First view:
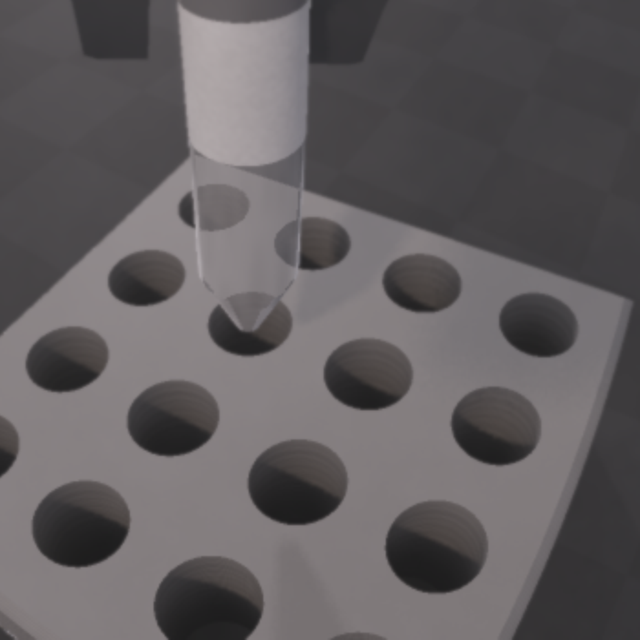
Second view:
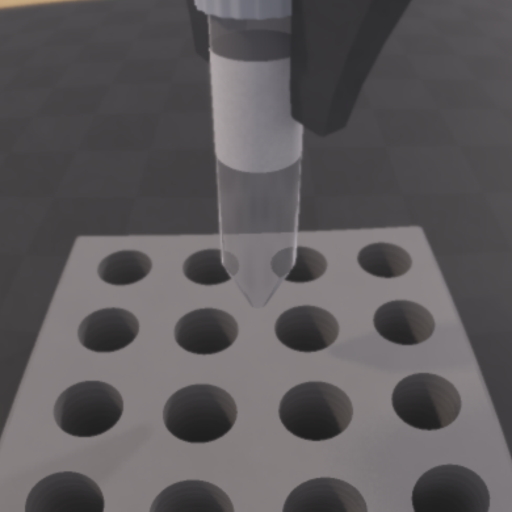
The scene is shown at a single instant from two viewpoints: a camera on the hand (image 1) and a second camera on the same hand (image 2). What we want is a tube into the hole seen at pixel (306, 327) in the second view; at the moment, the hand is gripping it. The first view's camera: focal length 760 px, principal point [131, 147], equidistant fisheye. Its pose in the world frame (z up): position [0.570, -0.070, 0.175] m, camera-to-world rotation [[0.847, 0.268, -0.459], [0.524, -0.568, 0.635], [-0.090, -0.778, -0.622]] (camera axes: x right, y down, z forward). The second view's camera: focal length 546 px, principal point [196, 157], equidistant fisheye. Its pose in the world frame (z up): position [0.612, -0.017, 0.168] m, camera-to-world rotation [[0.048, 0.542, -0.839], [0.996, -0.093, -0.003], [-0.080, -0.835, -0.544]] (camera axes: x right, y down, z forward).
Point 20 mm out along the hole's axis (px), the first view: [244, 238]
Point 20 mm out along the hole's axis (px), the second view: [311, 258]
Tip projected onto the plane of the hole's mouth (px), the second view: [258, 354]
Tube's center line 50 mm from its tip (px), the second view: [257, 53]

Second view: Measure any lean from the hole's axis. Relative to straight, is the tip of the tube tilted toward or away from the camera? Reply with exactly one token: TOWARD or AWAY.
AWAY

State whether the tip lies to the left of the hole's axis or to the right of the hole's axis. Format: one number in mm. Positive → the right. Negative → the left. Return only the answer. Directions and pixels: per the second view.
-10.3

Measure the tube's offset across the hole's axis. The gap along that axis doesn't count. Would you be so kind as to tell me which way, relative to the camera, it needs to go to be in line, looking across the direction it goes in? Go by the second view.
Away from the camera
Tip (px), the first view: [248, 322]
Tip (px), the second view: [258, 302]
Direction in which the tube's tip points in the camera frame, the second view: [0.06, 0.85, 0.52]
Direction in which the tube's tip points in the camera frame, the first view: [0.10, 0.79, 0.60]
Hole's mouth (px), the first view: [250, 322]
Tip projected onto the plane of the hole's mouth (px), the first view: [252, 385]

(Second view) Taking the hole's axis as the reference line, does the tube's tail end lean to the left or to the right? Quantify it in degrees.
Right, 1°
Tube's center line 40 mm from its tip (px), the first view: [246, 86]
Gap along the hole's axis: 15.5 mm
